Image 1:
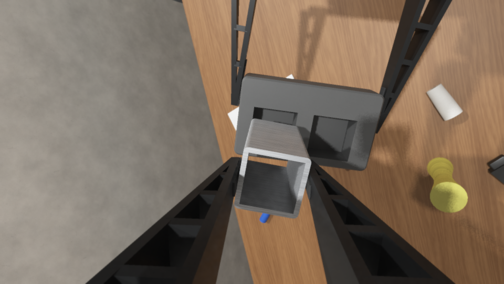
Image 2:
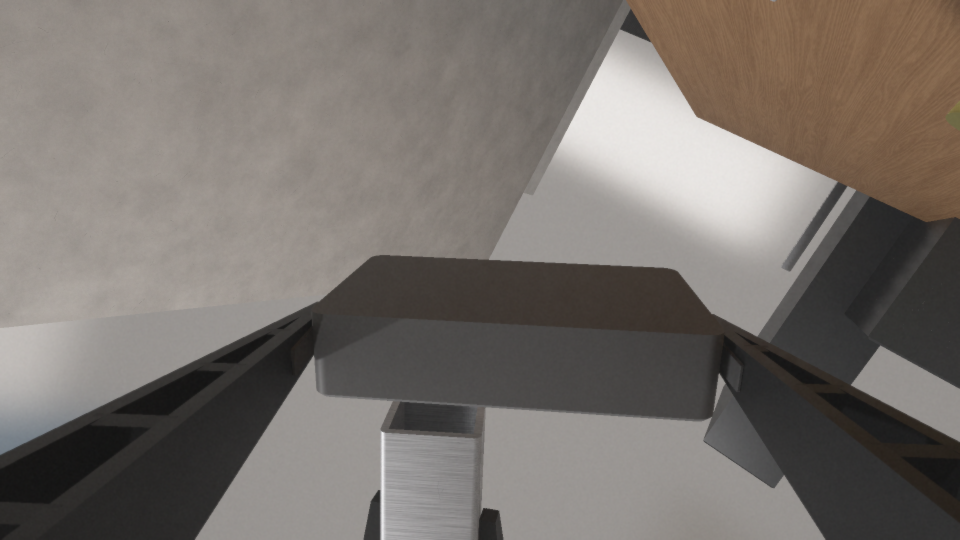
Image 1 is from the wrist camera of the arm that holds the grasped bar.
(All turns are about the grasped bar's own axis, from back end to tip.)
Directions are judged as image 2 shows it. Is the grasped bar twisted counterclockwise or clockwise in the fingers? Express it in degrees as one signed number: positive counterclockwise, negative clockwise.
9
